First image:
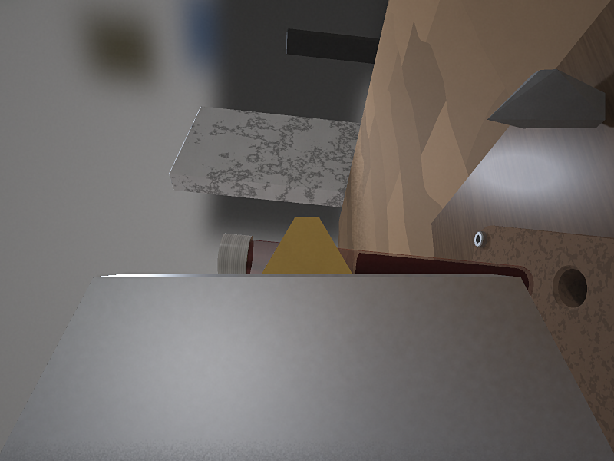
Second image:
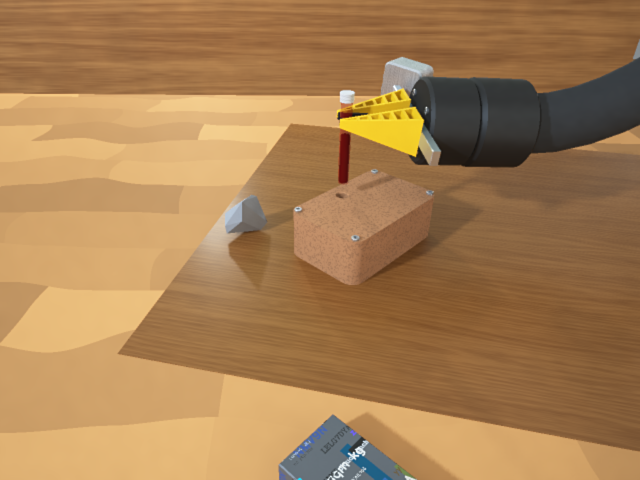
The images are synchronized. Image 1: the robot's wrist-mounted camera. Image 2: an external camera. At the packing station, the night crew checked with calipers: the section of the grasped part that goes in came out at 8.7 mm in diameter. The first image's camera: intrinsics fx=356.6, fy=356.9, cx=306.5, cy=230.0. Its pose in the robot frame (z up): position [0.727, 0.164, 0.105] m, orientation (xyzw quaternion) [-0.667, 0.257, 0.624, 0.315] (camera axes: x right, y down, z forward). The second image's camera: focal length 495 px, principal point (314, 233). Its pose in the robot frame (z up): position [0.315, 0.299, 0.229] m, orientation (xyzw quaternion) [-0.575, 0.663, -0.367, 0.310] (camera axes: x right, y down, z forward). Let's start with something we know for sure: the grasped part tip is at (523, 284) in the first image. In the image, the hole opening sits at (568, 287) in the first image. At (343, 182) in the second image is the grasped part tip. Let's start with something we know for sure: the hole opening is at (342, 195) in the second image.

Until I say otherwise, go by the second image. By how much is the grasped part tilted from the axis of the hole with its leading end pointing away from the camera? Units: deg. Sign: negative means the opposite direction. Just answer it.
0

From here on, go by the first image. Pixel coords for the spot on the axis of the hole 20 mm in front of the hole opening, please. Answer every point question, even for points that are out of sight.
(487, 279)

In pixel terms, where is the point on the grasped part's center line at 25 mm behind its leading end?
(421, 274)

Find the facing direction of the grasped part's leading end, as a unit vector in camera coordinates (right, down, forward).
[0.99, 0.10, 0.02]

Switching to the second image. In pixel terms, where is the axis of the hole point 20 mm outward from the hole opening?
(343, 172)

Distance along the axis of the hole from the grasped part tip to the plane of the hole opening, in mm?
11.4 mm

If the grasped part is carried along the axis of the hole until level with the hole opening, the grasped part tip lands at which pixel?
(342, 195)

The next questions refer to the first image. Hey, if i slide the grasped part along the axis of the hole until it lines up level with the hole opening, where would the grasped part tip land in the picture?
(569, 288)
